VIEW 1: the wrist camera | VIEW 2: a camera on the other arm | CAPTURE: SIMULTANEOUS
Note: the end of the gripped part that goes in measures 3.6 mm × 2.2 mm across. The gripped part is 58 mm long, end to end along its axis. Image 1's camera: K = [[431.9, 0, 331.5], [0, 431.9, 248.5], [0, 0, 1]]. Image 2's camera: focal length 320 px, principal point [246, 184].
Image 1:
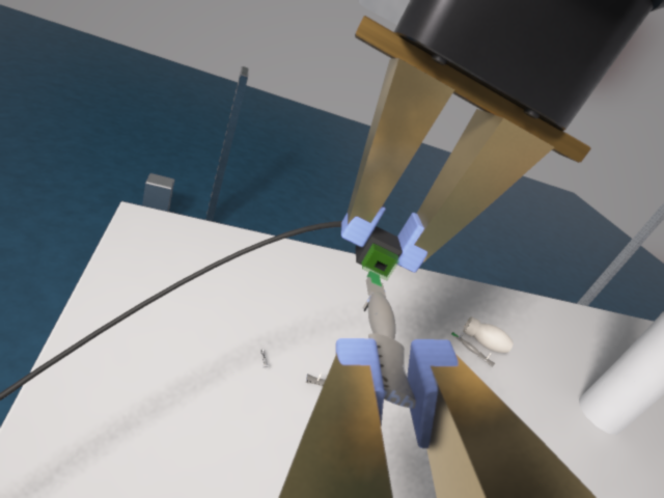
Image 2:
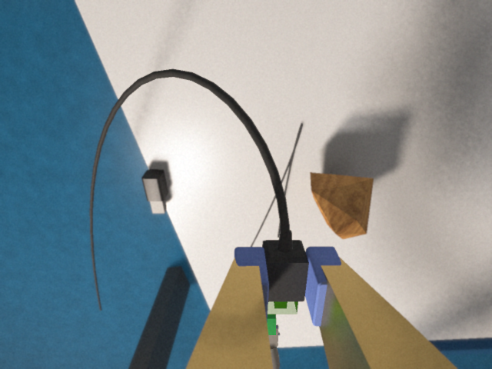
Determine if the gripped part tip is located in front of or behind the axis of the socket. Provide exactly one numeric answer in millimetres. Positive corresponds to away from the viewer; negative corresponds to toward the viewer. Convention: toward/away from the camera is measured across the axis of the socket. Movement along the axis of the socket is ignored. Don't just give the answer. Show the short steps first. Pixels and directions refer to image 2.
Image 2: tip at [270, 316], socket at [280, 305]
Image 1: tip at [372, 274], socket at [380, 266]
Let g be the gap along the axis, d the offset away from image 2's camera, and s the offset to the right in image 2
s ≈ -3.0 mm
In image 2 it looks 4.0 mm out along the axis: 0.71 g - 0.7 d - 0.01 s = 4.0
In image 1 it looks 2.5 mm out along the axis: 0.43 g + 0.79 d + 0.44 s = 2.5
Solving: g = 6.7 mm, d = 1.2 mm
So: +1.2
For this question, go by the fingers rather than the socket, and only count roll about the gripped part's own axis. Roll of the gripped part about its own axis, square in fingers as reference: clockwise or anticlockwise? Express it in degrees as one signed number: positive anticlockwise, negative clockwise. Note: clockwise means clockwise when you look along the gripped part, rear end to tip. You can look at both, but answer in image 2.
-25
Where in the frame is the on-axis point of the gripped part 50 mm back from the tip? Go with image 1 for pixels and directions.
[392, 374]
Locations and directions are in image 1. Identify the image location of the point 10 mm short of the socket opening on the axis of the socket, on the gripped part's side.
[383, 278]
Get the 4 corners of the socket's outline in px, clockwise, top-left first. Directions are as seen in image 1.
[377, 260], [387, 265], [384, 271], [373, 266]
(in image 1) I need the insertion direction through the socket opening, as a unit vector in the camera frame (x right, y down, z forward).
[0.03, -0.39, 0.92]
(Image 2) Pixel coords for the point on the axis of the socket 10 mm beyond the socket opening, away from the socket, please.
[278, 326]
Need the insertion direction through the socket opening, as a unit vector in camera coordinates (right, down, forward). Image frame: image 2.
[0.02, -0.91, -0.41]
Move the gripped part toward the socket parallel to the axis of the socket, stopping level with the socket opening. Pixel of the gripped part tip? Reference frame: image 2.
[271, 302]
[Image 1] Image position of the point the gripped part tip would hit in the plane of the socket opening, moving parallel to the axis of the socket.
[371, 266]
